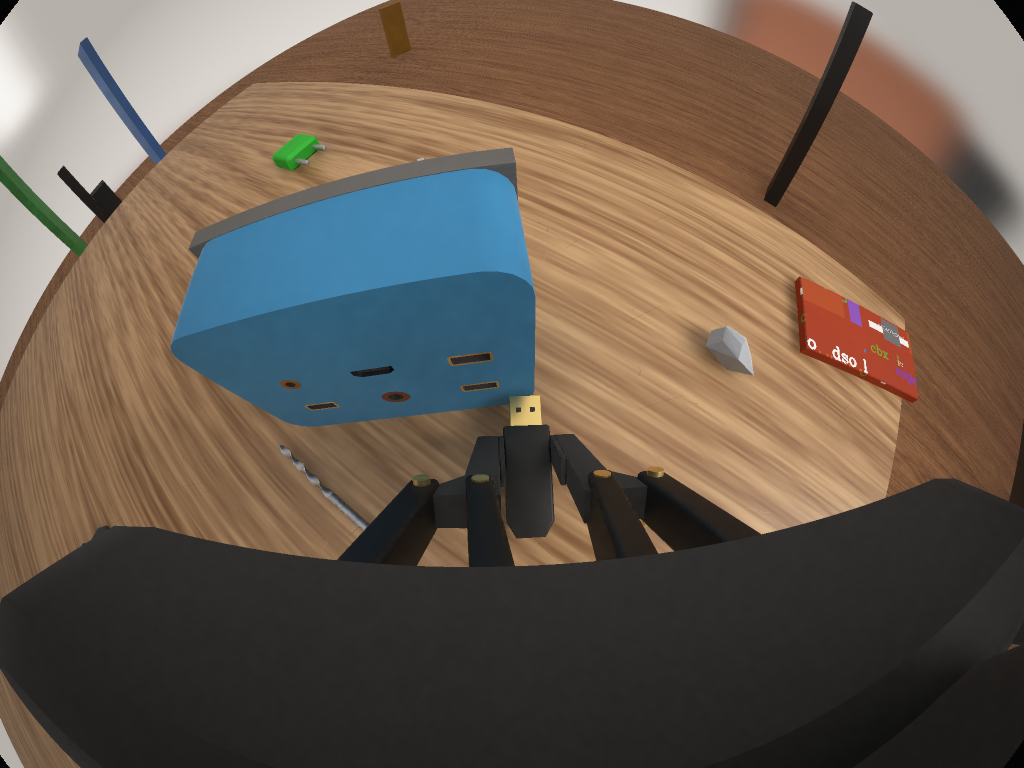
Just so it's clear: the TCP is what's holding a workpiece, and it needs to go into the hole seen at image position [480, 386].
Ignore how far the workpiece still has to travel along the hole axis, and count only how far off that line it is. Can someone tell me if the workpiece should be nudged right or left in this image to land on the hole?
It should be nudged left.
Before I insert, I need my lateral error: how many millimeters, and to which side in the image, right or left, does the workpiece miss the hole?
16.3 mm, right
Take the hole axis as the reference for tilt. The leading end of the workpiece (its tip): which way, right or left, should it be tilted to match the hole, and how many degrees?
Left, 4°
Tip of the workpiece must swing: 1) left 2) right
1
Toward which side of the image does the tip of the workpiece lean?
Right
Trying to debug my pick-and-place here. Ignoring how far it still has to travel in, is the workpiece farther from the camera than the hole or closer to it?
Farther
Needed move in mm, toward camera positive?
9.4 mm
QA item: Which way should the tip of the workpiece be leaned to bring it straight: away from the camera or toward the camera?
The tip should be leaned 5° away from the camera.
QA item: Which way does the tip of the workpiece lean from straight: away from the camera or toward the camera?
The tip leans 5° toward the camera.
